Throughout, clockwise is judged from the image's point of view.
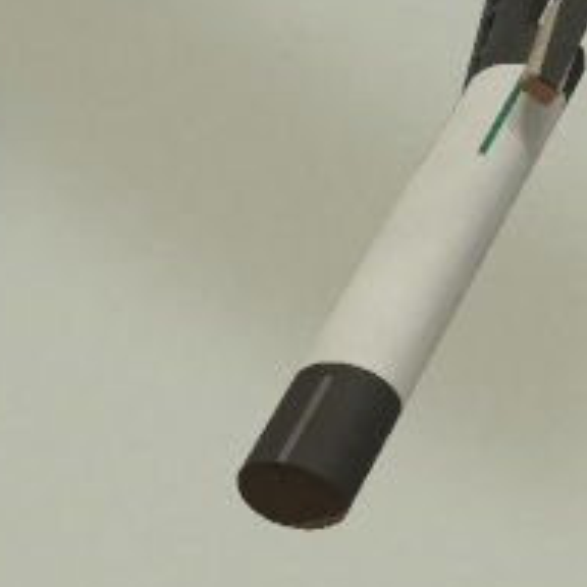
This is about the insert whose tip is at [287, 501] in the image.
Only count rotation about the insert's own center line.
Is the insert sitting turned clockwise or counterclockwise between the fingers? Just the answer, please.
clockwise
